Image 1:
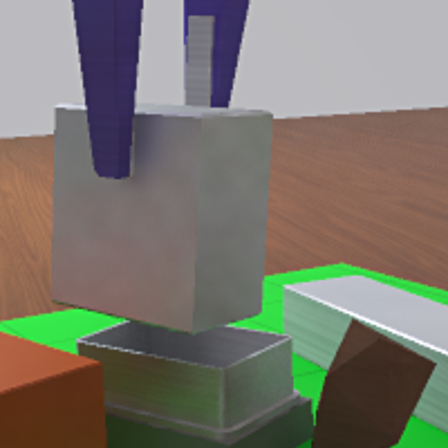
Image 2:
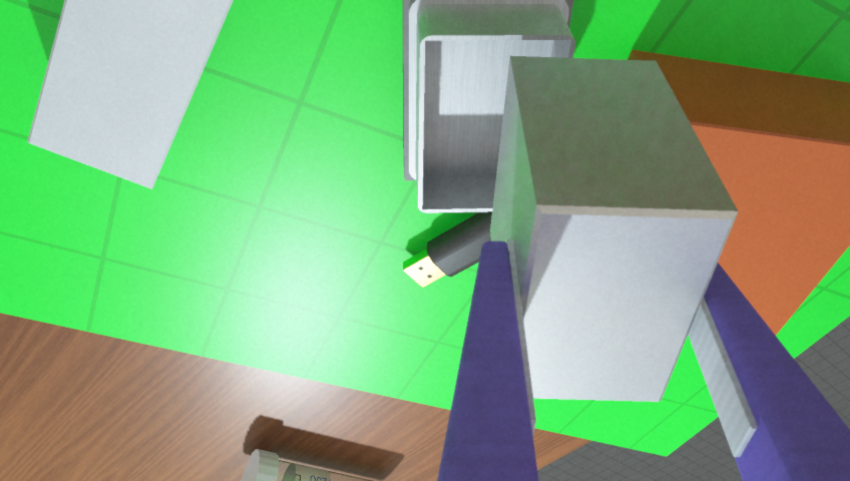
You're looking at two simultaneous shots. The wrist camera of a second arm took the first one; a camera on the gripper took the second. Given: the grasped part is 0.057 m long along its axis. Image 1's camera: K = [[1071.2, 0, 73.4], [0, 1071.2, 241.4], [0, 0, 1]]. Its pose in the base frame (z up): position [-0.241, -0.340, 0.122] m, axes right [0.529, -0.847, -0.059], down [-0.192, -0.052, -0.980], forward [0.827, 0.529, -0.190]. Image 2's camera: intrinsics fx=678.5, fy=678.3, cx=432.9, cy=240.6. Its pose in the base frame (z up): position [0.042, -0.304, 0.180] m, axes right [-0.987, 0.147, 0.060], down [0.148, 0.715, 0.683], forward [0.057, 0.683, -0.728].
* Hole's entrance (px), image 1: [182, 338]
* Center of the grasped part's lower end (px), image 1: [154, 309]
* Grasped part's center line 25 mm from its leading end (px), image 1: [157, 221]
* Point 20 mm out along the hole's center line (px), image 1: [179, 272]
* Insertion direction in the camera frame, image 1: [0.06, 0.98, 0.19]
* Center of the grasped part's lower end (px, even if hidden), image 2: [564, 151]
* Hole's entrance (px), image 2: [489, 132]
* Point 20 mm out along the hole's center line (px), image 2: [499, 179]
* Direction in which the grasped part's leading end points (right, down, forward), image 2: [0.01, -0.65, 0.76]
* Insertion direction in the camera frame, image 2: [-0.06, -0.68, 0.73]
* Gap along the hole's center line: 0.0132 m
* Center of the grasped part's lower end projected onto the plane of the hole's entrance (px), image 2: [554, 121]
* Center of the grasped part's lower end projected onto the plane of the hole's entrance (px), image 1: [156, 354]
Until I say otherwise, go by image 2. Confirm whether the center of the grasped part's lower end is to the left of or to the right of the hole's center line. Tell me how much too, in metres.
0.0168 m right
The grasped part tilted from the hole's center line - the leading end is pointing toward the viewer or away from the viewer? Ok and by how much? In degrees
4° away
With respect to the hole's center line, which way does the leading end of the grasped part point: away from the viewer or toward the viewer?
Away
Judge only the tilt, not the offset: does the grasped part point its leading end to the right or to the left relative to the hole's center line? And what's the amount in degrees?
3° right
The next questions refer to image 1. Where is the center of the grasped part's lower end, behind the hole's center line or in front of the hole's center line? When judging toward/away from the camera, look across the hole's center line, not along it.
In front
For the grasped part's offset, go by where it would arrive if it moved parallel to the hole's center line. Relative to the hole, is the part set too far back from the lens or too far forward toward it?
Too far forward toward the lens, 15.2 mm.
